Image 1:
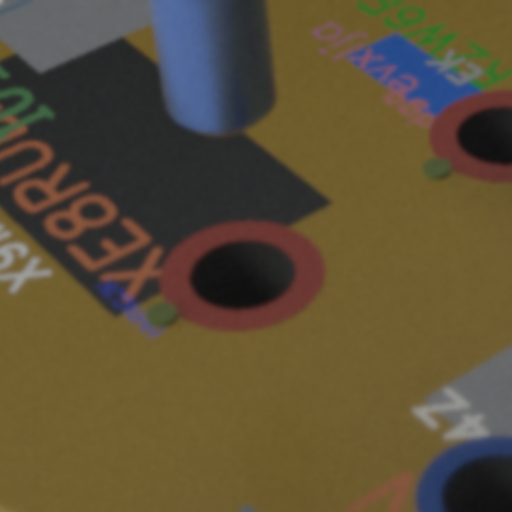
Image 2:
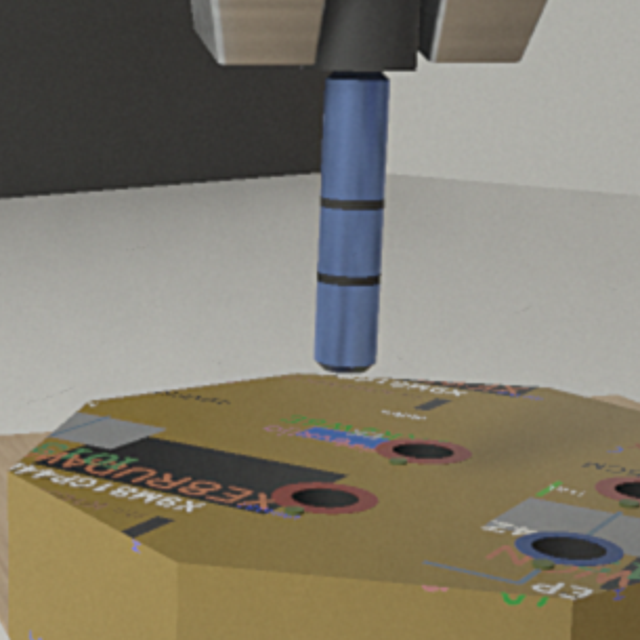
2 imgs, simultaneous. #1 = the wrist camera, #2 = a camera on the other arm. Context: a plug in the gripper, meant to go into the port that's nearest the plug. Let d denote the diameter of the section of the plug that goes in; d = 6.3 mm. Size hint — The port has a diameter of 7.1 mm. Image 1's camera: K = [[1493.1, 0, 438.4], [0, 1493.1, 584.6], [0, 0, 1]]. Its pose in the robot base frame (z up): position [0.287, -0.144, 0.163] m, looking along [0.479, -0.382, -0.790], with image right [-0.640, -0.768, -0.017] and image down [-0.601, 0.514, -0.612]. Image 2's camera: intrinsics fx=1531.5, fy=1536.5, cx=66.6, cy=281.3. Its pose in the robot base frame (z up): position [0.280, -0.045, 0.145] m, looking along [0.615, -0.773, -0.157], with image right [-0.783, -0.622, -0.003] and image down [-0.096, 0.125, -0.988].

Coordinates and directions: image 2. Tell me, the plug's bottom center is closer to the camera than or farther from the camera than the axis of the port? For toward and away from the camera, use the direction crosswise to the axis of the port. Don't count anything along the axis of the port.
closer

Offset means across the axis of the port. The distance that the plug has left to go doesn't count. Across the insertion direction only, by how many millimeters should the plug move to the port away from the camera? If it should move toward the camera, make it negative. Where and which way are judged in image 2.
+2.0 mm

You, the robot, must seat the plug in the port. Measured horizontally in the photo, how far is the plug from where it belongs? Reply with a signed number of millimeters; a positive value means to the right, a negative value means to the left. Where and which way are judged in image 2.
+1.7 mm

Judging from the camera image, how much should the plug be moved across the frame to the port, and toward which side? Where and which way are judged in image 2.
1.7 mm toward the left

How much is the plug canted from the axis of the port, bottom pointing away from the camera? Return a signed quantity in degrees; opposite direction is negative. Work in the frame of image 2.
0
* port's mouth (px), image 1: (242, 274)
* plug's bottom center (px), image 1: (223, 112)
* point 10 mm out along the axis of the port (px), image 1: (223, 147)
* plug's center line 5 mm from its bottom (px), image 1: (212, 35)
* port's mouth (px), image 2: (324, 498)
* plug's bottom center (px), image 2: (344, 369)
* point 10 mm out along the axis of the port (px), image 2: (327, 404)
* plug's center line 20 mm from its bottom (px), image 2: (353, 171)
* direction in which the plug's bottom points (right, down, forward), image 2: [-0.02, 0.99, 0.16]
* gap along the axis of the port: 14.2 mm
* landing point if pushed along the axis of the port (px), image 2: (341, 504)
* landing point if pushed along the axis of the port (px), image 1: (251, 300)
